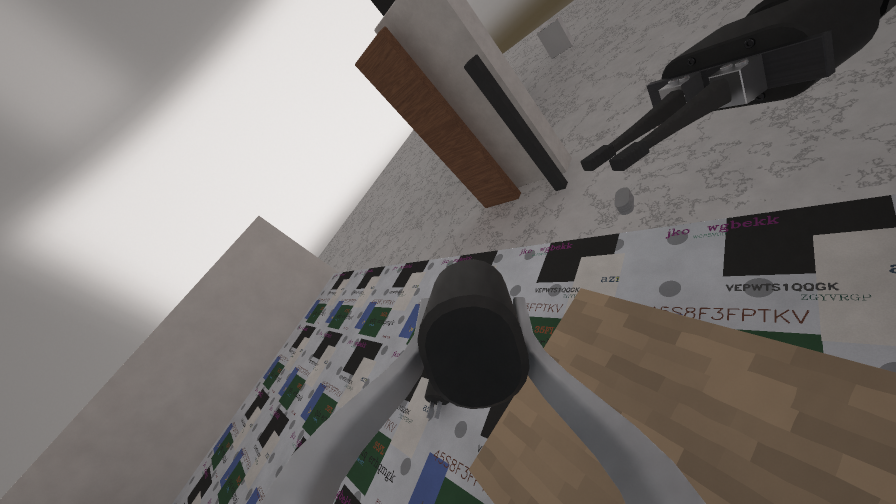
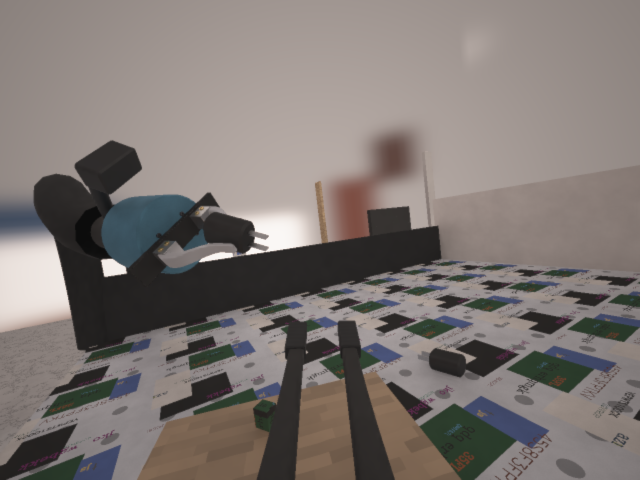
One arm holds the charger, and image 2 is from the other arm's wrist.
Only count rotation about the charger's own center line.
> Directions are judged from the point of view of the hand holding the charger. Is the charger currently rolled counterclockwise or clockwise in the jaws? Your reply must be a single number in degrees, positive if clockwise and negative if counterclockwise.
-15

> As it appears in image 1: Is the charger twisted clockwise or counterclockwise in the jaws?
Counterclockwise

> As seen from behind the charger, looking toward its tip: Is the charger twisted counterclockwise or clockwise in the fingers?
Counterclockwise

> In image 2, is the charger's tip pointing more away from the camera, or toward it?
Toward

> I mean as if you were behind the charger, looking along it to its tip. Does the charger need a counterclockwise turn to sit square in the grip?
No

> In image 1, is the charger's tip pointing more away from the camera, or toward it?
Away
